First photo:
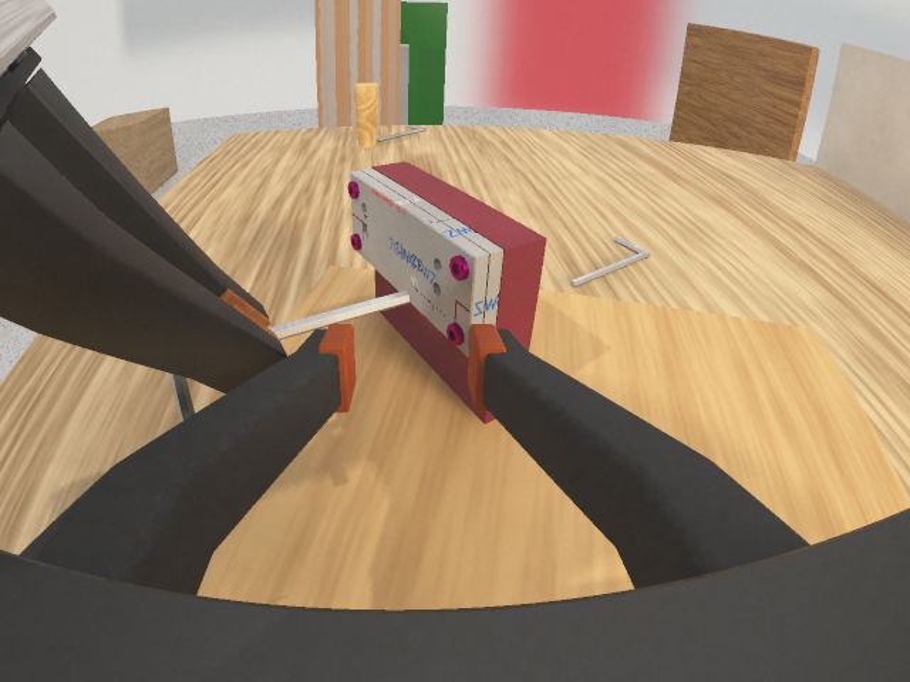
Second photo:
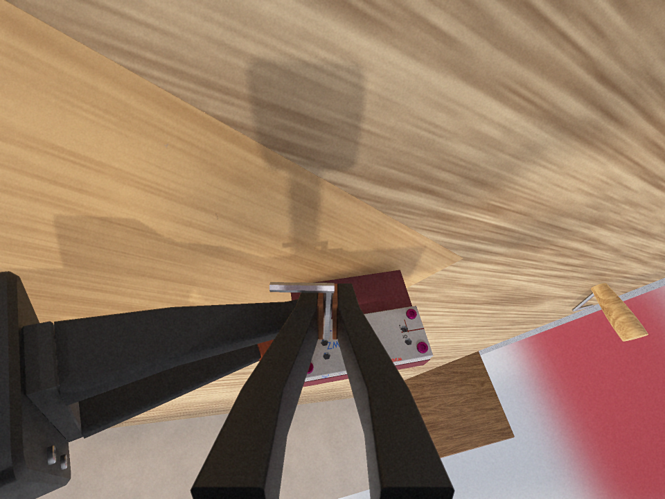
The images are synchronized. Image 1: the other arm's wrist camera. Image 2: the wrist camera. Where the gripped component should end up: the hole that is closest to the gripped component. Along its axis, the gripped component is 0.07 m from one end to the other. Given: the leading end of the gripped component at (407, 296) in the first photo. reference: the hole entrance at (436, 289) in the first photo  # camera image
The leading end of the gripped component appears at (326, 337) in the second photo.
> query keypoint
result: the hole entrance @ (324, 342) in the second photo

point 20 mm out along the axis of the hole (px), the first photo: (376, 307)
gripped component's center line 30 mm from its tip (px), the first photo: (309, 324)
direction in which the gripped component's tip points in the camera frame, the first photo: [0.85, -0.26, 0.46]
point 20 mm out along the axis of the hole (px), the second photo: (324, 332)
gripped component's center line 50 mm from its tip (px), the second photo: (328, 304)
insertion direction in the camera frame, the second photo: [-0.01, 0.54, 0.84]
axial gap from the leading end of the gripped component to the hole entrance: 9.4 mm
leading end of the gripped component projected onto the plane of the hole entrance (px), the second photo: (326, 341)
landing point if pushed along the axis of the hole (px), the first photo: (435, 288)

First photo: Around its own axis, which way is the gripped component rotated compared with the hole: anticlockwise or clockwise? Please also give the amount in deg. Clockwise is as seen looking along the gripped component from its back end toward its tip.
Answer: Hard to tell from this view: probably between 20.0° clockwise and 15.0° anticlockwise. A closer look or another angle would help.

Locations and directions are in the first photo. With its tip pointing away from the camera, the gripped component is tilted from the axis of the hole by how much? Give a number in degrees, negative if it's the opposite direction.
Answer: -0.6

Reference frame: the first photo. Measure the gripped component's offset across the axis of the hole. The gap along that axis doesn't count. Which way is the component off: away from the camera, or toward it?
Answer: away

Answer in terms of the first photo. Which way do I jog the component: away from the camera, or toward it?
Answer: toward

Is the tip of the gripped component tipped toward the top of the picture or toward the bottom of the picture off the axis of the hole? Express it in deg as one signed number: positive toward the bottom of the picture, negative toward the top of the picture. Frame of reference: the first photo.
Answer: 1.3

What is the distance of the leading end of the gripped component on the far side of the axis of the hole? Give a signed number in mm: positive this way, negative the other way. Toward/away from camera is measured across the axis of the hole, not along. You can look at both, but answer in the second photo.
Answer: 0.4

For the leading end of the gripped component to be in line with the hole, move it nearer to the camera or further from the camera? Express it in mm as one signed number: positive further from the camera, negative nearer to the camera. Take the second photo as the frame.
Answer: -0.4
